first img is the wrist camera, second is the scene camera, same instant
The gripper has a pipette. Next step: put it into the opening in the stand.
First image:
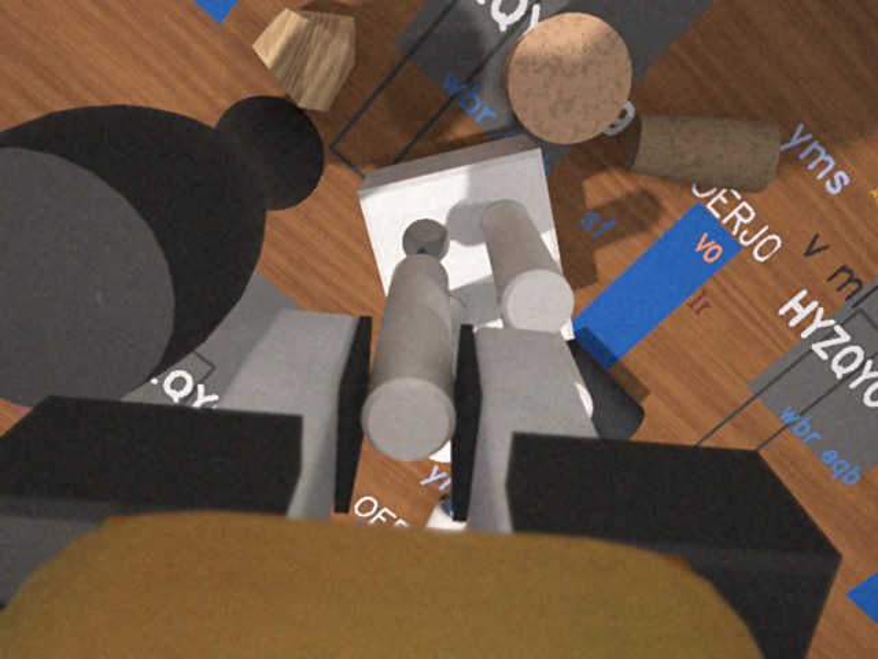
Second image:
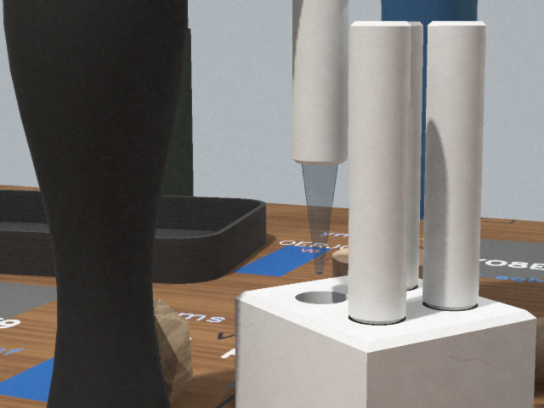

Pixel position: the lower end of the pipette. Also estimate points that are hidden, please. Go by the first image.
(422,250)

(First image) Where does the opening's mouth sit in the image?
(425,242)

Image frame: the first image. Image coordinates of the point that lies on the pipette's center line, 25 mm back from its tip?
(420,277)

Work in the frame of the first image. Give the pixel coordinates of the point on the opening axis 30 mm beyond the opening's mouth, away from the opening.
(423,273)

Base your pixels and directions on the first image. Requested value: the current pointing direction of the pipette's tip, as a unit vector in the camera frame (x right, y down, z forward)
[0.00, -0.36, 0.93]

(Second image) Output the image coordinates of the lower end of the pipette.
(319,273)

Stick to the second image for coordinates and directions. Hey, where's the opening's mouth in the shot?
(321,297)

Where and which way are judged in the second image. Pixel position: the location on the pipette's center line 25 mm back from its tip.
(319,173)

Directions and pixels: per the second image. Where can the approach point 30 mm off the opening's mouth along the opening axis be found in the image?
(322,178)

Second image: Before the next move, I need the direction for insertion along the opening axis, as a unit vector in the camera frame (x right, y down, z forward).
[0.00, 0.99, 0.16]

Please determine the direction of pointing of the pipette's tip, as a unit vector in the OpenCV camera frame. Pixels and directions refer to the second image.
[0.00, 0.99, 0.16]

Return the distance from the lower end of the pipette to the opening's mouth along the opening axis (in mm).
6.4 mm

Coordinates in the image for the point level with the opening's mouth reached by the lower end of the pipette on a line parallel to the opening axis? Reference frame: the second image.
(319,298)

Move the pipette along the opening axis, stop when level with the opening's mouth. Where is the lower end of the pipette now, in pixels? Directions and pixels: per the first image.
(423,244)

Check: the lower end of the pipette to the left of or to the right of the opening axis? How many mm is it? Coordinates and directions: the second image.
left, 0.6 mm

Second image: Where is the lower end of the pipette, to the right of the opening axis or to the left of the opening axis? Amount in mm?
left, 0.6 mm
